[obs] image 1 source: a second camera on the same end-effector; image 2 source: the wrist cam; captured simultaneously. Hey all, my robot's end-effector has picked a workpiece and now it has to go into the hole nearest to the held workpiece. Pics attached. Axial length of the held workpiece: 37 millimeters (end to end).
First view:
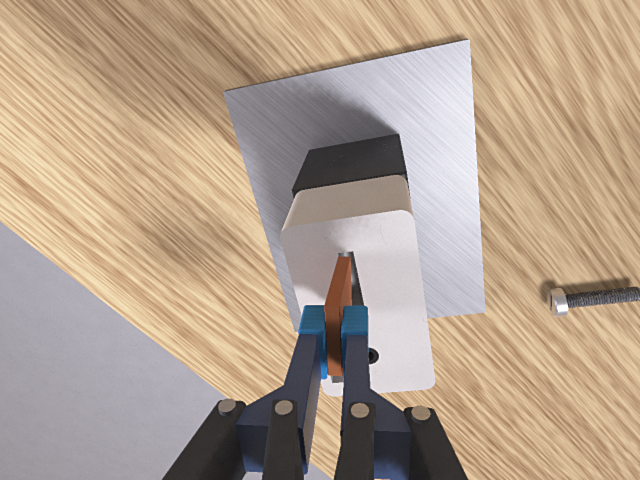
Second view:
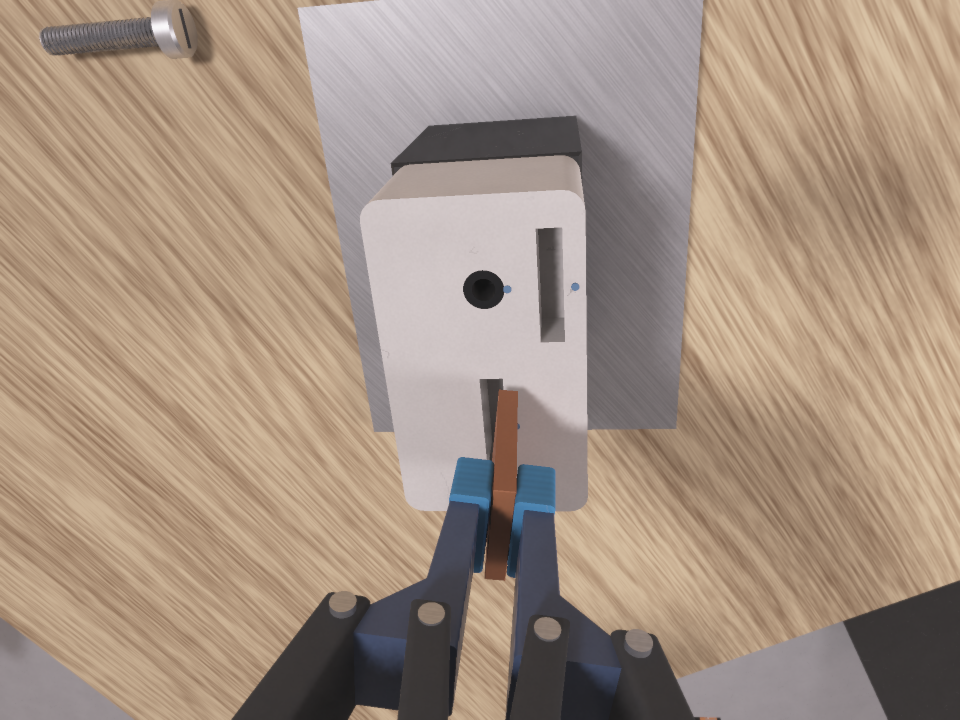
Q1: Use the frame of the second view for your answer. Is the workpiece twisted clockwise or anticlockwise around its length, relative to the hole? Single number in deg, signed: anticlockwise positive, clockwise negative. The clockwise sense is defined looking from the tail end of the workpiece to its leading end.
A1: -9
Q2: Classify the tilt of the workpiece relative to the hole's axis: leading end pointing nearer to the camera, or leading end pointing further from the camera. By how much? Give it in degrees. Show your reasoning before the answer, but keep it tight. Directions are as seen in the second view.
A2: If it were straight, the workpiece would be seen about 34° from end-on
It's seen about 39° from end-on
Its tail end leans 39 - 34 = 5° further from the camera, so its leading end points nearer to the camera
Answer: Nearer, 5°
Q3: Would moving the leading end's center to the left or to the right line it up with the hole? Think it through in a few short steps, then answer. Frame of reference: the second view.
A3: Leading end at [503, 432], hole at [494, 426]
Gap along the axis ≈ 3.1 mm
Pushed straight in, it lands at [504, 426]
Its miss has a component of 9.7 px to the right
Scale that way ≈ 3.65 px/mm
Offset = 9.7 / 3.65 = 2.7 mm
Answer: Left
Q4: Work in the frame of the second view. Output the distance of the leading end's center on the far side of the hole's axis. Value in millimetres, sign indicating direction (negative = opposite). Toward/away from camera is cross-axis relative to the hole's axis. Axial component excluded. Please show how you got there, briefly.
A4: The second view: leading end at [503, 432], hole at [494, 426]
The first view: leading end at [345, 287], hole at [352, 282]
Let g be the gap along the axis, d the offset away from the second view's camera, and s the offset to the right in the second view
s ≈ 2.6 mm
In the second view it looks 1.4 mm out along the axis: 0.55 g + 0.83 d - 0.01 s = 1.4
In the first view it looks 2.1 mm out along the axis: 0.55 g - 0.83 d + 0.05 s = 2.1
Solving: g = 3.1 mm, d = -0.3 mm
Answer: -0.3
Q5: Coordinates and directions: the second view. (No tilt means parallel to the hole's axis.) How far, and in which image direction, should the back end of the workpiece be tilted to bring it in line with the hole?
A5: 3° to the left
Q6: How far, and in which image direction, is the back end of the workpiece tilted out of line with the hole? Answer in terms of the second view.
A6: 3° to the right
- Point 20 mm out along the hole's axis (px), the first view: [350, 312]
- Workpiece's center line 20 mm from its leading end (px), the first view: [339, 313]
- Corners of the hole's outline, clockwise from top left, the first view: [338, 253], [353, 251], [365, 310], [351, 312]
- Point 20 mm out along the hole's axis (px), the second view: [488, 470]
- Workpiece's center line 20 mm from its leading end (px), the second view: [501, 484]
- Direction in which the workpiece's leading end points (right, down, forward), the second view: [0.06, -0.54, 0.84]
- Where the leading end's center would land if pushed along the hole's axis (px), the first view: [345, 283]
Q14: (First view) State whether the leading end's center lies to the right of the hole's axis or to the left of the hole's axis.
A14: Left
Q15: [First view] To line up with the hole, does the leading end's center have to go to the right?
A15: Yes
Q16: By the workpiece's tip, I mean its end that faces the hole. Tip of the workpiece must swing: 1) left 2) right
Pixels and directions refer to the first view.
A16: 1
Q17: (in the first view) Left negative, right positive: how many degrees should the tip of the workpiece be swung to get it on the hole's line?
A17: -3°
